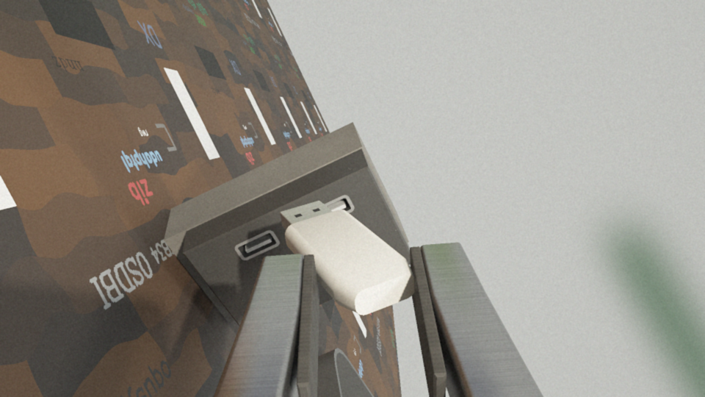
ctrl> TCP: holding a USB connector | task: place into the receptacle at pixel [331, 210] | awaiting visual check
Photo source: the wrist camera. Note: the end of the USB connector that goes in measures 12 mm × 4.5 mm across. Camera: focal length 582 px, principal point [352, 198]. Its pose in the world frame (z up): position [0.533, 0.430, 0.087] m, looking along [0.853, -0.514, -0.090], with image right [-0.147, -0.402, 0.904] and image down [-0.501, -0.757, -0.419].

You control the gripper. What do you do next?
Tilt the USB connector's back end 18° left and 7° farther from the camera, pivoting on its tip. Turn it 20° counterclockwise, as seen from its back end. Shift the USB connector 9.5 mm right and 20.1 mm farther from the camera. Then push it straight in.
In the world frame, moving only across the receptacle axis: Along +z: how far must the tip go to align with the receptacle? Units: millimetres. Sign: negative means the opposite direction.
3.2
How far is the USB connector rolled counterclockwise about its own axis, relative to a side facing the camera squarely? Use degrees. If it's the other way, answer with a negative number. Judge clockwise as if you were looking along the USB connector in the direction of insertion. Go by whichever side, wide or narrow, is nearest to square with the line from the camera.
-33
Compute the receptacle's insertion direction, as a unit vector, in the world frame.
[1.00, 0.00, 0.00]
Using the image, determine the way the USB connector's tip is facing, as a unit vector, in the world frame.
[0.94, -0.01, -0.33]
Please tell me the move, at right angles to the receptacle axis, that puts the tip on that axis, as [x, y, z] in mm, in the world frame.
[-0.1, -22.0, 3.2]
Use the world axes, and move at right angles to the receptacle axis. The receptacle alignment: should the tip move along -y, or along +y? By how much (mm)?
-y, 22.0 mm
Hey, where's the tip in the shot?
[300, 213]
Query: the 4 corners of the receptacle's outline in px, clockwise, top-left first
[311, 212], [345, 197], [351, 208], [318, 224]
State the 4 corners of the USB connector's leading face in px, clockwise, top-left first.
[279, 211], [319, 200], [321, 214], [282, 226]
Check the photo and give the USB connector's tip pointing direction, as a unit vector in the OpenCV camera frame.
[-0.43, -0.32, 0.84]
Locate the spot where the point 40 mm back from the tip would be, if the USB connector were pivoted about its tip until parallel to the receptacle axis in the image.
[313, 307]
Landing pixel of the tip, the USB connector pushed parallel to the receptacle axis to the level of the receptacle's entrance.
[294, 164]
